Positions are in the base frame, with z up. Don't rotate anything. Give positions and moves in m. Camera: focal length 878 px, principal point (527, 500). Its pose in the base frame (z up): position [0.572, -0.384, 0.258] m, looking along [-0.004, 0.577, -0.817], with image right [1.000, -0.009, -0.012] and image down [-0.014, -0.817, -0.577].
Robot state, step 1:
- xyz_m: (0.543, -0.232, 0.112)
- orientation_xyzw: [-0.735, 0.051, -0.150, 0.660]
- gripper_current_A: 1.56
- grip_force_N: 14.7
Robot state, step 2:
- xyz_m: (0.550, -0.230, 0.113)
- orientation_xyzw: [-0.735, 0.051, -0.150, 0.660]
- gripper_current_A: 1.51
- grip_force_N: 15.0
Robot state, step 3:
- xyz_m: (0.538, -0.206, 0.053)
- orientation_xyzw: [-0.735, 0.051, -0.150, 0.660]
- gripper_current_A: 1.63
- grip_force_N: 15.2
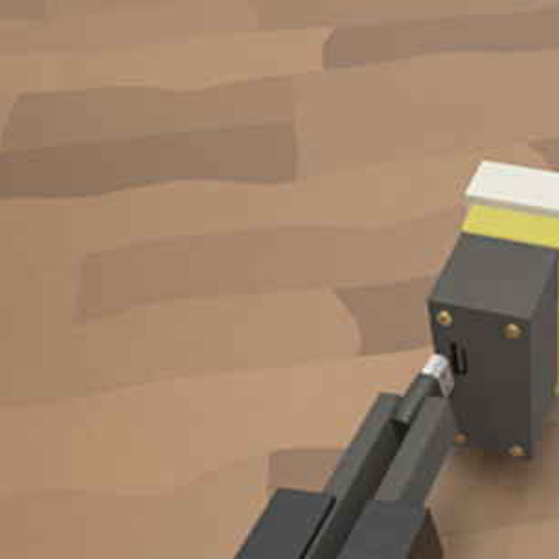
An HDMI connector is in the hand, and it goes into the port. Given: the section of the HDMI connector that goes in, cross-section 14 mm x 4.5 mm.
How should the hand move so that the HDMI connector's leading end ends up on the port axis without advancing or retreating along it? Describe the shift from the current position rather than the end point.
(0.002, -0.001, -0.001)
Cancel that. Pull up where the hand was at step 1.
(0.543, -0.232, 0.112)
